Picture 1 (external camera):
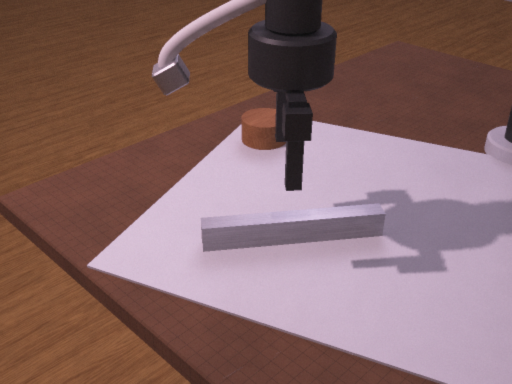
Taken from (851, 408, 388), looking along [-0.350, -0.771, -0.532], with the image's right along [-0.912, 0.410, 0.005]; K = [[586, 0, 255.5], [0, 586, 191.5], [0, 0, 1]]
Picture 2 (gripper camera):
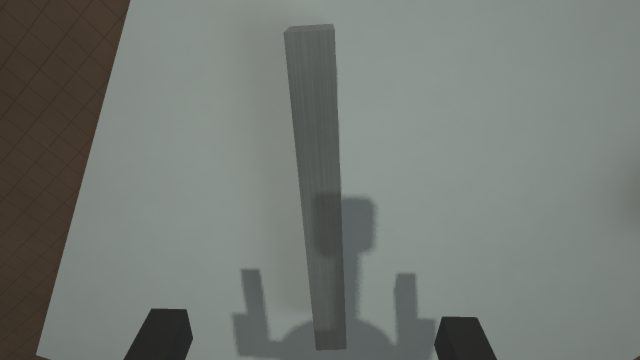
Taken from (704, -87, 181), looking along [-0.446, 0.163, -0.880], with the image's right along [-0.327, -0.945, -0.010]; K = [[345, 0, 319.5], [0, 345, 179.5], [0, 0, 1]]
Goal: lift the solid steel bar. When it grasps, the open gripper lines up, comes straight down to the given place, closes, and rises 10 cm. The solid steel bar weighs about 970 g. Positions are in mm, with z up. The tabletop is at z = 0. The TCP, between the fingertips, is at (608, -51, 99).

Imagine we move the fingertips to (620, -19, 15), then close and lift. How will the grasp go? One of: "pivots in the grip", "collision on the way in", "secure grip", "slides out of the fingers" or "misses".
collision on the way in

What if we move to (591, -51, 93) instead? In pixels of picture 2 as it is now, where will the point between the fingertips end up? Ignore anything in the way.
(329, 343)

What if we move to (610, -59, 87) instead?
(334, 290)

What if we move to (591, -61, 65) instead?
(349, 281)

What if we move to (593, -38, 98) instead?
(293, 358)
